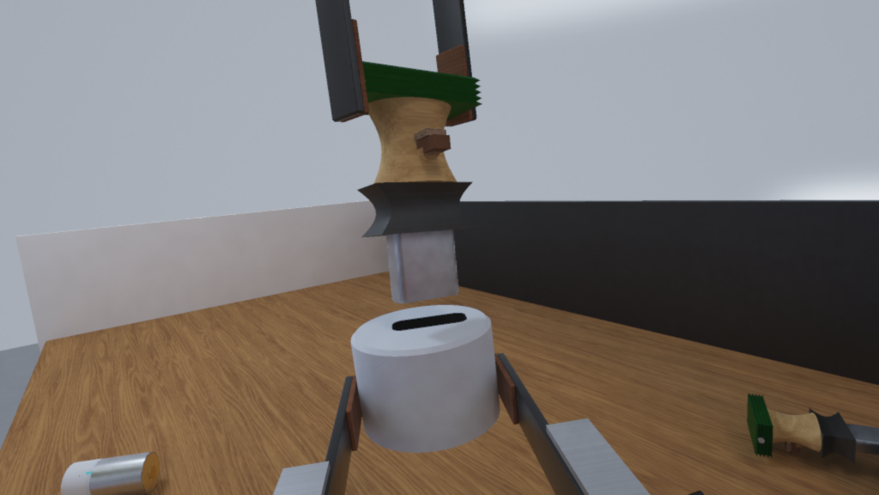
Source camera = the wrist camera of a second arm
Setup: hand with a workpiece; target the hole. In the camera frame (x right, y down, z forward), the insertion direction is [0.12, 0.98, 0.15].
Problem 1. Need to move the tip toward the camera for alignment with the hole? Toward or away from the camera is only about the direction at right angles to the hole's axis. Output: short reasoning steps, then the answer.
Tip at (426, 298), hole at (429, 321)
Gap along the axis ≈ 12.3 mm
Pushed straight in, it lands at (429, 326)
Its miss has a component of 5.2 px toward the camera
Scale that way ≈ 0.73 px/mm
Offset = 5.2 / 0.73 = 7.1 mm
=> No
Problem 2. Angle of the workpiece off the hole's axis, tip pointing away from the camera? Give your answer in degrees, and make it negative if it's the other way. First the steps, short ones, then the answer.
If it were straight, the workpiece would be seen about 75° from end-on
It's seen about 83° from end-on
Its rear end leans 83 - 75 = 8° away from the camera, so its tip points toward the camera
=> -8
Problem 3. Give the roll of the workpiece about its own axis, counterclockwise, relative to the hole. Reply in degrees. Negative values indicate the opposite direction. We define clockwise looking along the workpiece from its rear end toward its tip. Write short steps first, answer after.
Across its tip, its midline runs from (397, 302) to (453, 293)
Matched to the hole, that would run from (393, 301) to (458, 294)
So it's rolled about 28° counterclockwise
=> +28
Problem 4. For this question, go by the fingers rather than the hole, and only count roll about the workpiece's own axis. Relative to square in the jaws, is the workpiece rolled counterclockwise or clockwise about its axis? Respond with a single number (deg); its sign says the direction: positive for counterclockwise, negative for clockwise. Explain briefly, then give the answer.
Across its tip, its midline runs from (397, 302) to (453, 293)
Square in the fingers, that would run from (401, 303) to (448, 293)
So it's rolled about 13° clockwise
=> -13
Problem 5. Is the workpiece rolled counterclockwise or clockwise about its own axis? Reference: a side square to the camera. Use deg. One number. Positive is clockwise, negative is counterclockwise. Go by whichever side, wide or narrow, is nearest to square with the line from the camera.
-31
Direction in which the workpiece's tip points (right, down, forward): [0.09, 1.00, 0.01]
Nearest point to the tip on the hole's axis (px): (425, 293)
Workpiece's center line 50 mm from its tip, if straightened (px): (411, 176)
